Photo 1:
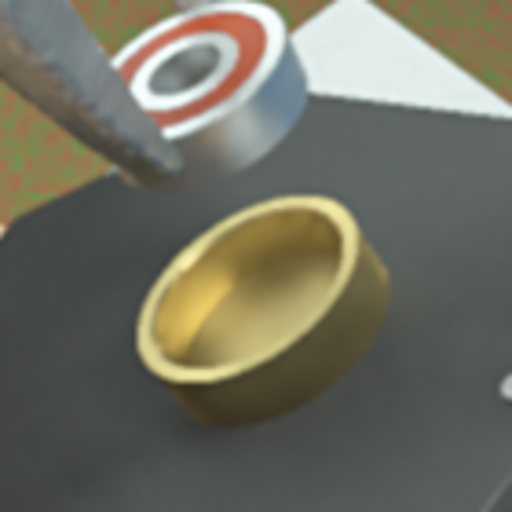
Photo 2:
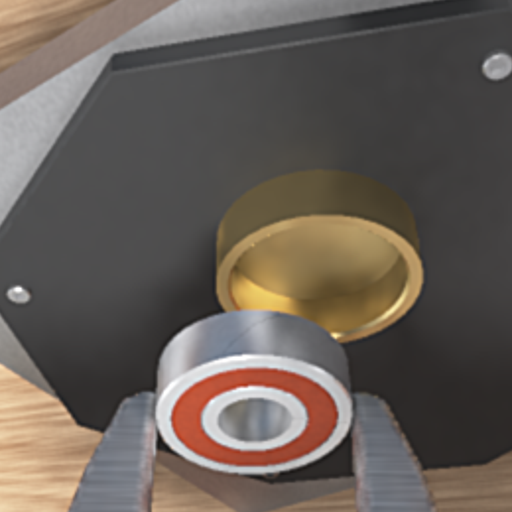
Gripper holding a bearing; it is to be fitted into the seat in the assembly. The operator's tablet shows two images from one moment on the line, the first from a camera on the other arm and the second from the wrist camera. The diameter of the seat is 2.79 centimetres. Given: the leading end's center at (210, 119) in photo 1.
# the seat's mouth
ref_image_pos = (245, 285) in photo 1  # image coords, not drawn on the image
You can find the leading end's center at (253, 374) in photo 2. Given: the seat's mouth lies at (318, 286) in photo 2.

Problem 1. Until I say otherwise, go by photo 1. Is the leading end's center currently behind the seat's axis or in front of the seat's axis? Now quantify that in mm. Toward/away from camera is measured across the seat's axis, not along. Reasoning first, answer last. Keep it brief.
Photo 1: leading end at (210, 119), seat at (245, 285)
Photo 2: leading end at (253, 374), seat at (318, 286)
Let g be the gap along the axis, d the offset away from photo 1's camera, and s the offset to the right in photo 1
s ≈ 8.7 mm
In photo 1 it looks 19.8 mm out along the axis: 0.84 g + 0.55 d - 0.01 s = 19.8
In photo 2 it looks -10.1 mm across the axis (right is positive): -0.9 d - 0.43 s = -10.1
Solving: g = 19.0 mm, d = 7.1 mm
So: behind, 7.1 mm

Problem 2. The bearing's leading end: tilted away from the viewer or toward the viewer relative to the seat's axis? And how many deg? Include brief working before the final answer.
If it were straight, the bearing would be seen about 62° from end-on
It's seen about 58° from end-on
Its rear end leans 62 - 58 = 4° toward the viewer, so its leading end points away from the viewer
So: away, 4°

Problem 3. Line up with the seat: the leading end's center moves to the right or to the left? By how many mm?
left, 8.7 mm

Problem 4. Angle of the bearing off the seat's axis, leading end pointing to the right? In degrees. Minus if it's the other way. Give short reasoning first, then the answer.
Leading end at (210, 119)
10 mm back along its center line: (177, 58)
If it were straight, that would be at (170, 60)
The difference has a component of 6.6 px to the right
At about 8.1 px/mm, that's 6.6 / 8.1 = 0.8 mm
Its rear end leans asin(0.8 / 10) = 5° that way, so its leading end points to the left
So: -5
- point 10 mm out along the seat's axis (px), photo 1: (206, 232)
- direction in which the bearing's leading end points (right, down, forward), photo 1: [0.43, 0.69, 0.58]
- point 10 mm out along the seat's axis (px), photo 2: (321, 337)
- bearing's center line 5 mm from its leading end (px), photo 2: (254, 402)
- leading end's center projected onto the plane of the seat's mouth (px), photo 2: (252, 270)
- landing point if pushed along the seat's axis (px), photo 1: (282, 223)

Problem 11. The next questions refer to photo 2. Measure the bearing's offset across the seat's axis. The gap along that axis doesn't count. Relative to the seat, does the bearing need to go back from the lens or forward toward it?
Back from the lens, 4.4 mm.
